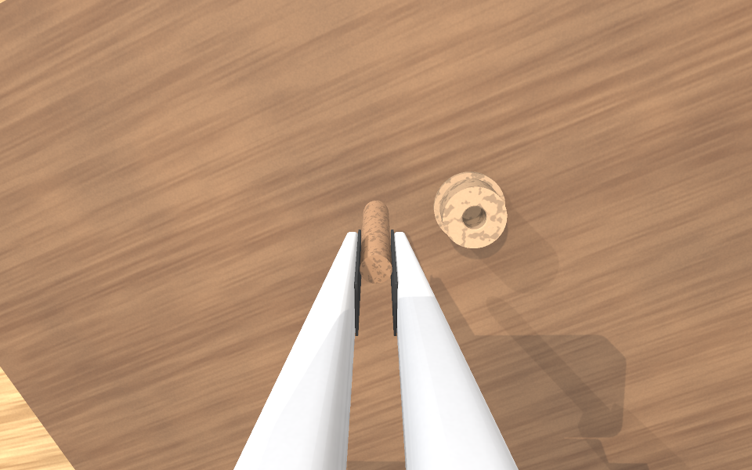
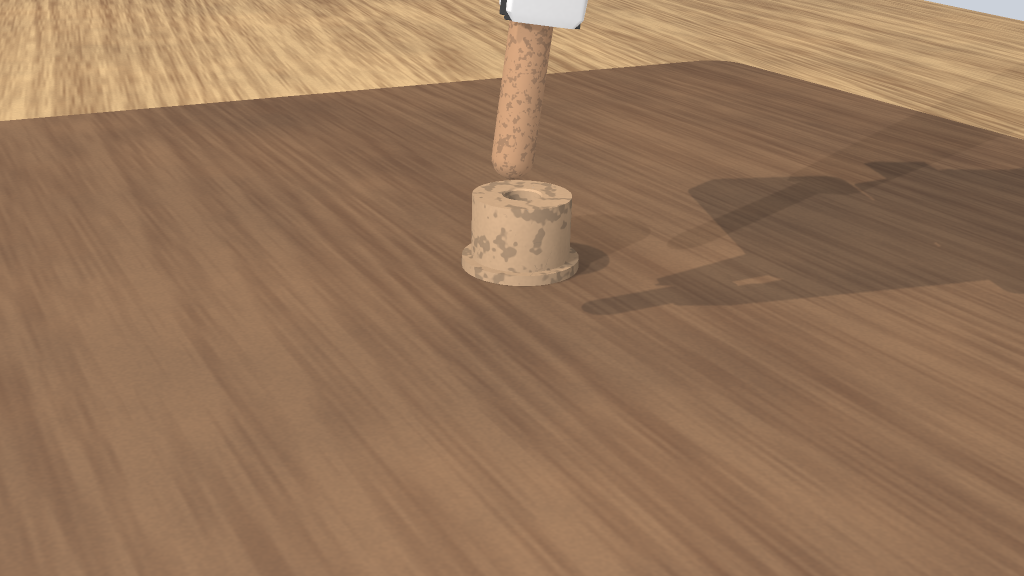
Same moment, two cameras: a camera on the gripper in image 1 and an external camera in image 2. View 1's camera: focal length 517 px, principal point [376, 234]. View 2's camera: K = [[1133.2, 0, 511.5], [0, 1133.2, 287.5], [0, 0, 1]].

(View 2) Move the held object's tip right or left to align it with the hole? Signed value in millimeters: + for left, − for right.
-2

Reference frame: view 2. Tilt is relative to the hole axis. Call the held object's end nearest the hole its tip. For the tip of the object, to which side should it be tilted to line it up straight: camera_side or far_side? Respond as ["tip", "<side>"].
["tip", "far_side"]

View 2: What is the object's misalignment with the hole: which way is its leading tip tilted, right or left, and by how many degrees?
Left, 6.2 degrees

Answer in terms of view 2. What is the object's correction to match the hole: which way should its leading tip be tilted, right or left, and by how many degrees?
Right, 6.2 degrees

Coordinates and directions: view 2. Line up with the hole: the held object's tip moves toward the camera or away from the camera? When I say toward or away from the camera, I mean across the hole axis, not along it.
Away

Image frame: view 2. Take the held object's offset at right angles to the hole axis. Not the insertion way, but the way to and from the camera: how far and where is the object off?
32 mm too close to the camera
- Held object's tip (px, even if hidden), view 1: [375, 208]
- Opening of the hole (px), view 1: [474, 218]
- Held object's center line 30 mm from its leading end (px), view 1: [375, 252]
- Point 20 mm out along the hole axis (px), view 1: [484, 236]
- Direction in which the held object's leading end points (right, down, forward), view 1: [0.00, -0.41, 0.91]
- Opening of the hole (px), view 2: [522, 194]
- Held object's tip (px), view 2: [510, 178]
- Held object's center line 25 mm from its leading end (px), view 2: [529, 36]
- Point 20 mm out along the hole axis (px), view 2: [525, 99]
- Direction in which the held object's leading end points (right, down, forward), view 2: [-0.14, 0.94, 0.32]
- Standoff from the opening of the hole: 13 mm
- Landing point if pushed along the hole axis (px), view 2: [508, 246]
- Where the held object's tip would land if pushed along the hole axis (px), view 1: [377, 198]
